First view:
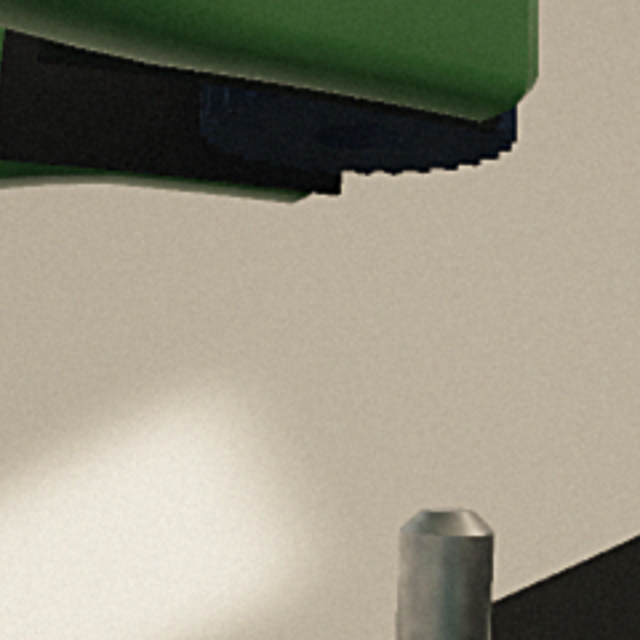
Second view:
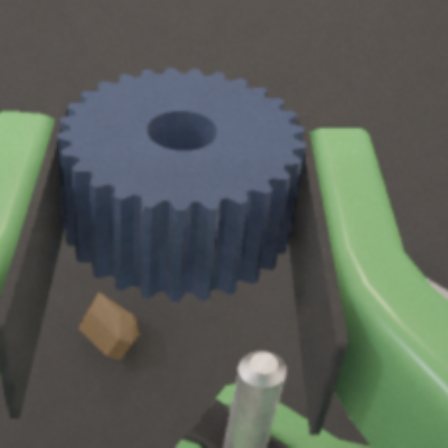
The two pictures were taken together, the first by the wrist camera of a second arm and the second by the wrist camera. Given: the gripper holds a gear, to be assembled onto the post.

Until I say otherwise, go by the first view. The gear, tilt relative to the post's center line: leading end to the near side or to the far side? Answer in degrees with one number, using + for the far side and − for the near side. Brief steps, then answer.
If it were straight, the gear would be seen about 105° from end-on
It's seen about 106° from end-on
Its rear end leans 106 - 105 = 1° to the far side, so its leading end points to the near side
Answer: -1
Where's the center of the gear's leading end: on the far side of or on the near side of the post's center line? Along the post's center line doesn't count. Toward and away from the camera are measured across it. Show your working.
The first view: leading end at (357, 138), post at (447, 510)
The second view: leading end at (177, 219), post at (264, 363)
Let g be the gap along the axis, d the offset away from the first view's camera, and s the offset to the right in the first view
s ≈ -6.6 mm
In the first view it looks 25.3 mm out along the axis: 1.0 g + 0.09 d = 25.3
In the second view it looks -10.8 mm across the axis (right is positive): -0.96 d + 0.28 s = -10.8
Solving: g = 24.5 mm, d = 9.3 mm
Answer: far side
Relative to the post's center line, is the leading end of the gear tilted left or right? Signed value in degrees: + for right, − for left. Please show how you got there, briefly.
Leading end at (357, 138)
10 mm back along its center line: (364, 6)
If it were straight, that would be at (364, 6)
The difference has a component of 0.4 px left
At about 14.09 px/mm, that's 0.4 / 14.09 = 0.0 mm
Its rear end leans asin(0.0 / 10) = 0° that way
Answer: 0
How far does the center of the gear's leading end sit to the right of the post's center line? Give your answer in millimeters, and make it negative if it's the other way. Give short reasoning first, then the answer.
Leading end at (357, 138), post at (447, 510)
Gap along the axis ≈ 24.6 mm
Pushed straight on, it lands at (343, 494)
Its miss has a component of 104.6 px left
Scale that way ≈ 15.76 px/mm
Offset = 104.6 / 15.76 = 6.6 mm
Answer: -6.6
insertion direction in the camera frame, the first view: [-0.04, 1.00, 0.06]
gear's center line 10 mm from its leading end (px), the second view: (181, 137)
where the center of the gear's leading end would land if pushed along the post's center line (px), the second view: (165, 369)
